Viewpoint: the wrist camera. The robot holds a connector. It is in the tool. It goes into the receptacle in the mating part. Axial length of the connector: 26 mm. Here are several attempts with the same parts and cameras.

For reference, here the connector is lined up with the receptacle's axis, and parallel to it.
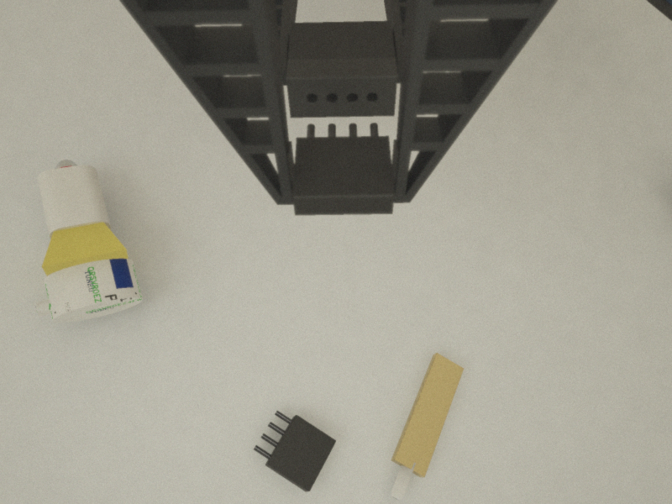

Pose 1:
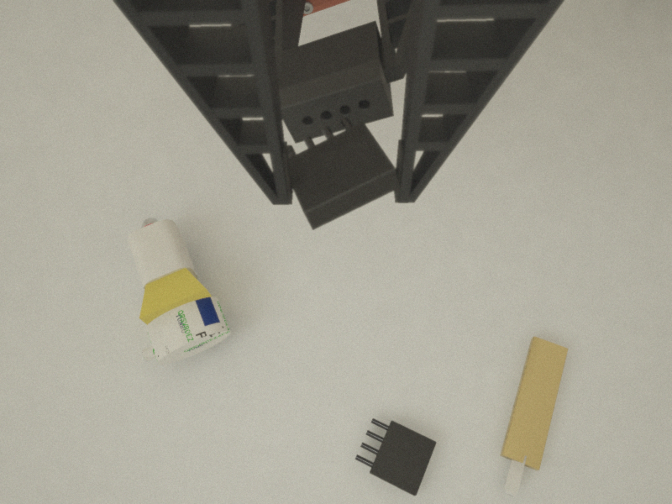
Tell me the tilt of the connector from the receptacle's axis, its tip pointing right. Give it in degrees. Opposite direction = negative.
-18.4

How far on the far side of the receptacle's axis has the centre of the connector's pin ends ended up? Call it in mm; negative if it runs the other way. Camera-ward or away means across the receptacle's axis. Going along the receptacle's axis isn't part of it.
-0.5

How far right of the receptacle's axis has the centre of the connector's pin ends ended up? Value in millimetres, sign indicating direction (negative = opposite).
-4.7

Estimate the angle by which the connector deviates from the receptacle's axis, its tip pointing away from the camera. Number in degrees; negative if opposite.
7.5
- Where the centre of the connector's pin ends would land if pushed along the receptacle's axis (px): [317, 111]
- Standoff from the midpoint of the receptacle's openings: 8.9 mm

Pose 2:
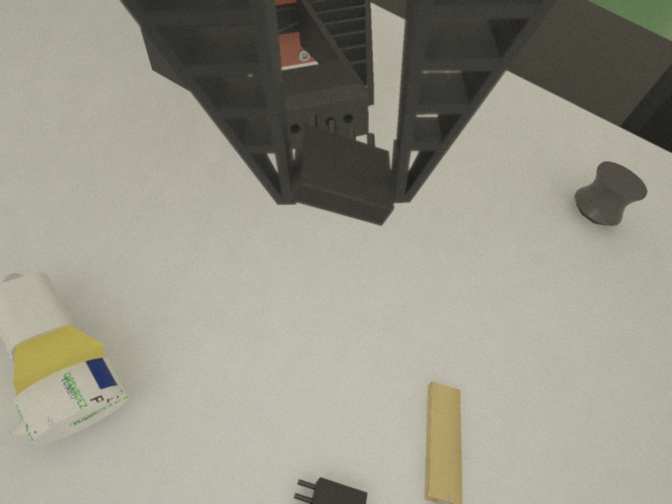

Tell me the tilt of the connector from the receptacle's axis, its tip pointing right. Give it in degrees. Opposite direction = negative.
16.7

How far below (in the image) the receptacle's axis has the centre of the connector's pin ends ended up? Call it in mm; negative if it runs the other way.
-7.8

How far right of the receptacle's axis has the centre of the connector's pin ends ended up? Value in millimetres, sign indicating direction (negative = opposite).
0.3

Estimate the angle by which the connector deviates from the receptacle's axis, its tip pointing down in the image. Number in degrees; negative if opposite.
-11.9
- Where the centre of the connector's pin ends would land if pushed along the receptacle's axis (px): [322, 97]
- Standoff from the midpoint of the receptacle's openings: 17.3 mm
